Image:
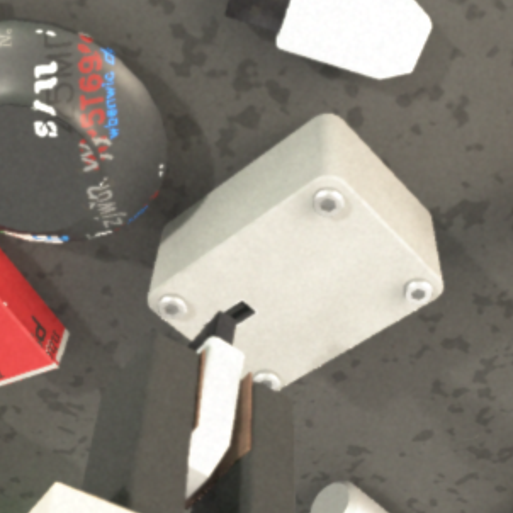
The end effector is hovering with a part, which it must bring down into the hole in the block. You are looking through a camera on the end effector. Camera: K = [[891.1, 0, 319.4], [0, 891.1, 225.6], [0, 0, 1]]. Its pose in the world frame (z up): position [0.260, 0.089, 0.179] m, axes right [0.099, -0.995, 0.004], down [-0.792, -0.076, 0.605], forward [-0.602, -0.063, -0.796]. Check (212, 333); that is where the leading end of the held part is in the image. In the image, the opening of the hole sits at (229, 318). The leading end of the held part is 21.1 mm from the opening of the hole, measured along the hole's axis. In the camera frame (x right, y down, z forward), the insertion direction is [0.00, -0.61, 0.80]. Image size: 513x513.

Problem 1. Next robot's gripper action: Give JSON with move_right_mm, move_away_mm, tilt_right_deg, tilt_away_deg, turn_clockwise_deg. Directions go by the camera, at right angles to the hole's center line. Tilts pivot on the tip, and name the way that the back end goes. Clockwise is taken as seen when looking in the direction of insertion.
{"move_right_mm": 3.4, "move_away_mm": 15.5, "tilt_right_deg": 3, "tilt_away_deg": 6, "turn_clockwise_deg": 13}
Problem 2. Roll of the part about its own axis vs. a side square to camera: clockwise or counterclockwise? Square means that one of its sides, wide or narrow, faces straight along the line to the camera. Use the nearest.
Clockwise
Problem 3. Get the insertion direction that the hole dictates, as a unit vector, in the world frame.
[0.00, 0.00, -1.00]
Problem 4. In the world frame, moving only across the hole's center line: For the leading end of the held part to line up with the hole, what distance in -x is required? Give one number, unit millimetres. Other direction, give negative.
15.6
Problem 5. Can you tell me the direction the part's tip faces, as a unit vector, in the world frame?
[-0.10, -0.05, -0.99]
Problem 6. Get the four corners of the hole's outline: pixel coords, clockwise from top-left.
(202, 325), (242, 299), (257, 312), (217, 337)
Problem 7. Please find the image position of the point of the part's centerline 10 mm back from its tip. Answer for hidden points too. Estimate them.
(205, 364)
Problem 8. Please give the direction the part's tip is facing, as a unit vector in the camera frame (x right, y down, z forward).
[0.03, -0.52, 0.86]
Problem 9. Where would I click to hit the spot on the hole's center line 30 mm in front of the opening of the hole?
(218, 418)
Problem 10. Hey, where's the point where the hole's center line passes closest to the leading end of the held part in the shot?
(222, 386)
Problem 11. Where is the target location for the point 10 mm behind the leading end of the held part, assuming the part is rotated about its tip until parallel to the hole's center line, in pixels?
(207, 369)
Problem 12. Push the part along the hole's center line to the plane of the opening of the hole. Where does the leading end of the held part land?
(221, 266)
